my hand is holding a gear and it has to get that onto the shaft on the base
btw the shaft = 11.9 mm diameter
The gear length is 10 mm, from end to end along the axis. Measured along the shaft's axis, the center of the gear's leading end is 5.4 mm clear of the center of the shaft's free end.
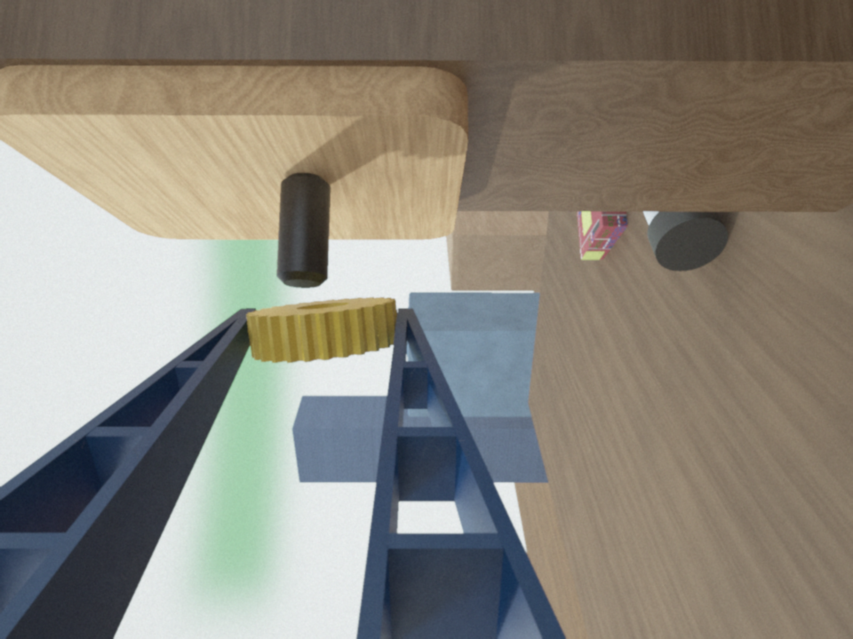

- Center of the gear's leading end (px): [322, 305]
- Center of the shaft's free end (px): [302, 284]
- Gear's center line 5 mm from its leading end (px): [325, 327]
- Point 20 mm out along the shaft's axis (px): [298, 369]
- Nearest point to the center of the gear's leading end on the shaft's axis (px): [301, 306]
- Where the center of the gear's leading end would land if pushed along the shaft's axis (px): [323, 283]
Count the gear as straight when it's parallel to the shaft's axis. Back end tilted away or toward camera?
away
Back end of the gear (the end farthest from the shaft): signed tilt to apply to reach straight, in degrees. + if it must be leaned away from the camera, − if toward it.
-16.2°
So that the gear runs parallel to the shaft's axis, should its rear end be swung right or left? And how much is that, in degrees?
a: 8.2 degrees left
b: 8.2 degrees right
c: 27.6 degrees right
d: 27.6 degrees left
a
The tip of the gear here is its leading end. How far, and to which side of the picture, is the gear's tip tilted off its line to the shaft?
8.2° to the left
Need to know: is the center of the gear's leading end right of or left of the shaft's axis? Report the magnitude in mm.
Right, 5 mm
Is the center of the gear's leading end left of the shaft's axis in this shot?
No
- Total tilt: 18.1 degrees
